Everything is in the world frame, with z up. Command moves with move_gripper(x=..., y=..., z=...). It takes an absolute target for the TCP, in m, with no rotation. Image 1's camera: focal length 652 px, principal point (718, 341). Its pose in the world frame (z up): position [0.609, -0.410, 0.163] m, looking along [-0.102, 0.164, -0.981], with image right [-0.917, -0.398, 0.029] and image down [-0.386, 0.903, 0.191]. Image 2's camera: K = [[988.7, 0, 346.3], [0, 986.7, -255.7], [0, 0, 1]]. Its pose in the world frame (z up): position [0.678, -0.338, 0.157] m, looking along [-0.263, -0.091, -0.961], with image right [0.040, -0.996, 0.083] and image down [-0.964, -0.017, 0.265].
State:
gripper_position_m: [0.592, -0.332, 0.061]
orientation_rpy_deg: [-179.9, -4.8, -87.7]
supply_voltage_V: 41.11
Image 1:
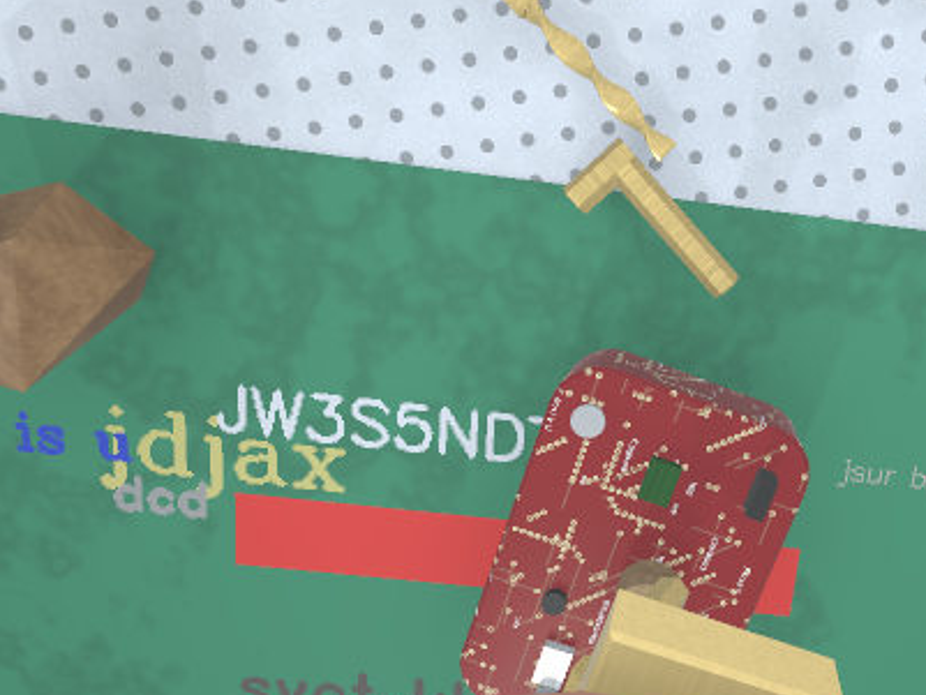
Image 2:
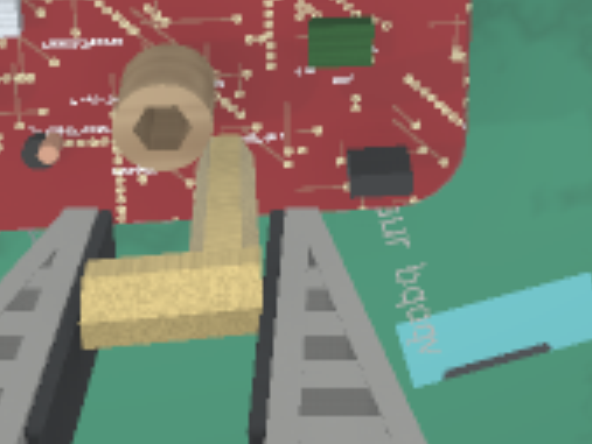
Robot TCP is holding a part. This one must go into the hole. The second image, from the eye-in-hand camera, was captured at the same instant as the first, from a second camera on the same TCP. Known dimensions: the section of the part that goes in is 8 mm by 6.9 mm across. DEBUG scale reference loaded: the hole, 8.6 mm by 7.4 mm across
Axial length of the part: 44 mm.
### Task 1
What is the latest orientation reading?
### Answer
[-179.9, -4.8, -87.7]
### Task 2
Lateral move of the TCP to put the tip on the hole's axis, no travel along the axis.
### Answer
move_gripper(x=0.595, y=-0.323, z=0.061)
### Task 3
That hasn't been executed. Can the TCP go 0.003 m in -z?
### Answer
move_gripper(x=0.592, y=-0.332, z=0.058)
